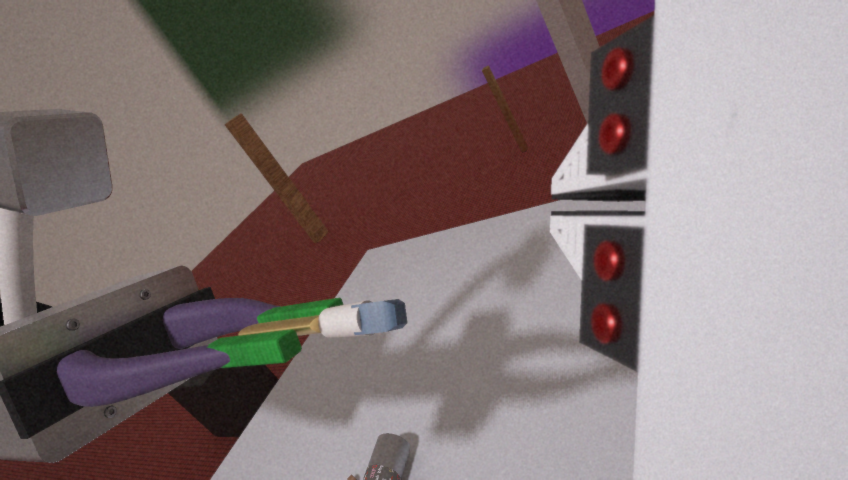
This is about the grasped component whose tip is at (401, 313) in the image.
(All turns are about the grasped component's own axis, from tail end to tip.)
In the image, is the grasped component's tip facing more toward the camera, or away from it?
toward
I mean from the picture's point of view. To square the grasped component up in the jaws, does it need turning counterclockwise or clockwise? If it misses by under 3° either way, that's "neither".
counterclockwise
